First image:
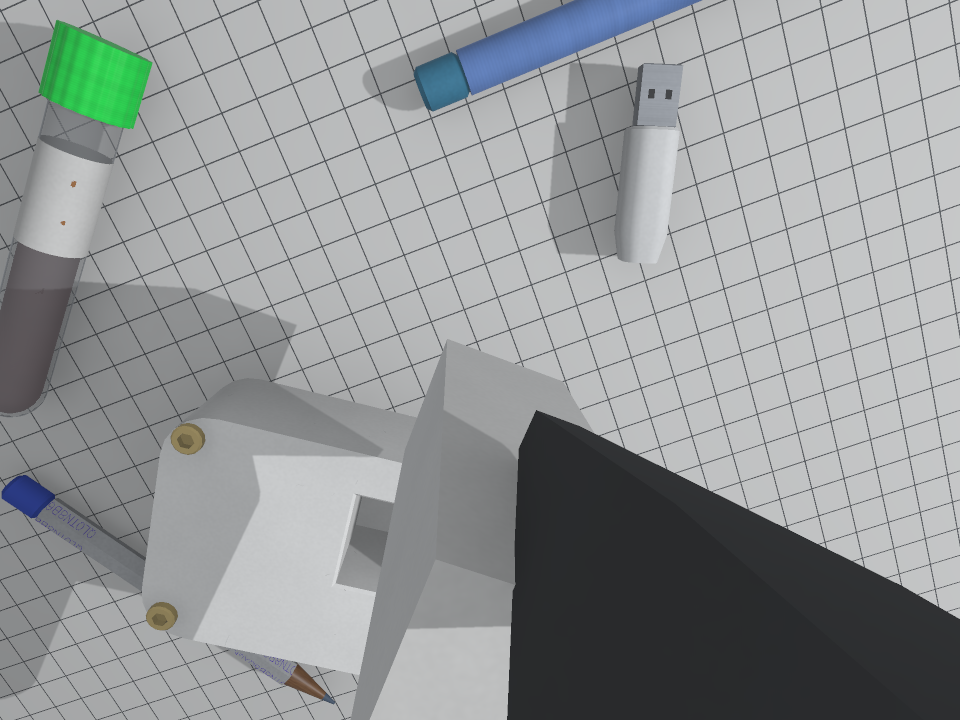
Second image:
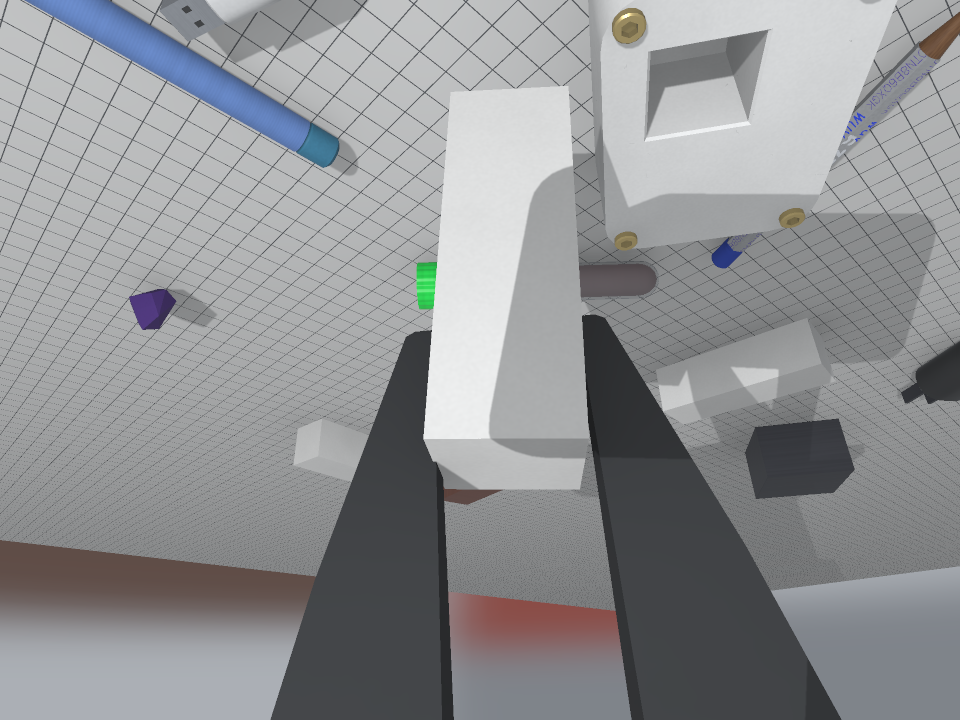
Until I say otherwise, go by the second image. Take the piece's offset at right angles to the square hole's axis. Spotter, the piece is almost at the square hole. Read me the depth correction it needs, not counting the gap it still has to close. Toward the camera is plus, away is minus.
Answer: -13.5 mm

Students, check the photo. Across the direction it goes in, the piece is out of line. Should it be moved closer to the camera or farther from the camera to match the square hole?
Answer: Farther

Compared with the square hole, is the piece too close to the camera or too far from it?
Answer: Too close

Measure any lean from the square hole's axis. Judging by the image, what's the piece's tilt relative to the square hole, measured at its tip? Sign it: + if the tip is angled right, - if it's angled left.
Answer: 3°

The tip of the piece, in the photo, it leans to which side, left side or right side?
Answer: right

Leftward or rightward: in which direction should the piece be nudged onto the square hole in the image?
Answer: Rightward

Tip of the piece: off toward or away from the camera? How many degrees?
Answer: Away, 2°

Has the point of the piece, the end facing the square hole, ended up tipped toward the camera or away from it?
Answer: Away from it

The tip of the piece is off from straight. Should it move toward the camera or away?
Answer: toward

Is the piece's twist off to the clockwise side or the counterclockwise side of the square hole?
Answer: clockwise

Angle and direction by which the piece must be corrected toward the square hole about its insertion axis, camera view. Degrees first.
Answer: 6° counterclockwise
